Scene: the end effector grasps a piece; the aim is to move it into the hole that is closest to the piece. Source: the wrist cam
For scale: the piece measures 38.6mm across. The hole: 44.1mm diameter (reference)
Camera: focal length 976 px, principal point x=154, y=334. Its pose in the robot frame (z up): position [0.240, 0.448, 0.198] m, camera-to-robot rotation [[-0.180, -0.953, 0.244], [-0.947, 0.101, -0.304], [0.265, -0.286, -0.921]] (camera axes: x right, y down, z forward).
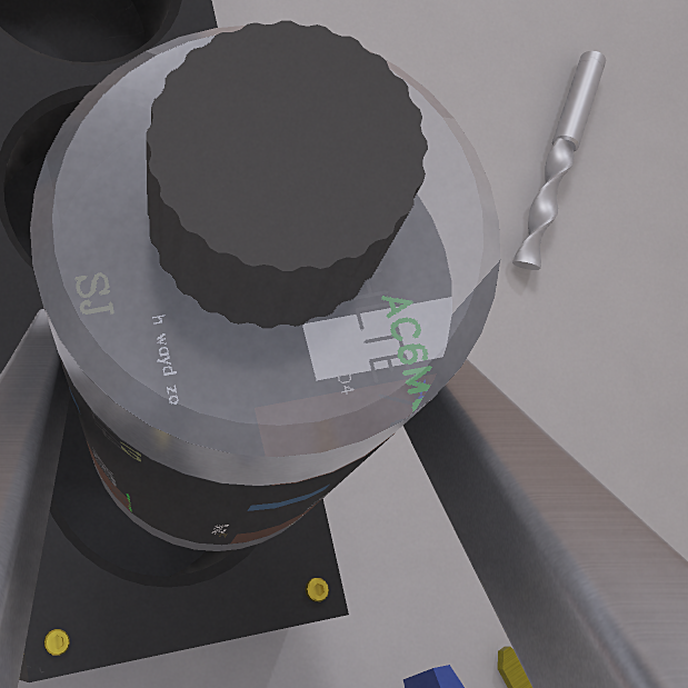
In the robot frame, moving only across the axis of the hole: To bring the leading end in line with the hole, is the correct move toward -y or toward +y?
-y
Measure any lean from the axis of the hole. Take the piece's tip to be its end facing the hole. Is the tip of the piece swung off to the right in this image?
Yes.
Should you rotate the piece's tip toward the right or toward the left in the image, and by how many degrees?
Toward the left, 15.4°
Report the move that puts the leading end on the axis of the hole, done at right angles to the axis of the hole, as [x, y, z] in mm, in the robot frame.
[0.9, -0.9, 0.0]
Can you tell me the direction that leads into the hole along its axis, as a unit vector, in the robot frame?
[0.00, 0.00, -1.00]
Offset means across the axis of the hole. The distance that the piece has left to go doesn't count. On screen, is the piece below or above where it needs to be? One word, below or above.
below
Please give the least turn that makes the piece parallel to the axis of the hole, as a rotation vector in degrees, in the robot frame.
[15, -4, 0]
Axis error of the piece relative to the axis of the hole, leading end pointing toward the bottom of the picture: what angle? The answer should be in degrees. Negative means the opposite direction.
0.7
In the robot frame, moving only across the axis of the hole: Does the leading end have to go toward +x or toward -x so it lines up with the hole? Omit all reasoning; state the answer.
+x
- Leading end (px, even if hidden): x=212, y=426
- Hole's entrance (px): x=165, y=453
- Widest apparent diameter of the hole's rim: 240 px
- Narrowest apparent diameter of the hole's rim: 225 px
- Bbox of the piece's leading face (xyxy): [102, 322, 322, 538]
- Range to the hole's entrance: 18.2 cm
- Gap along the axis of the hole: 29.3 mm
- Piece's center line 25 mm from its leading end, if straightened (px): x=272, y=389
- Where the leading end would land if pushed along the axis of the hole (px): x=161, y=458
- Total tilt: 15.4 deg
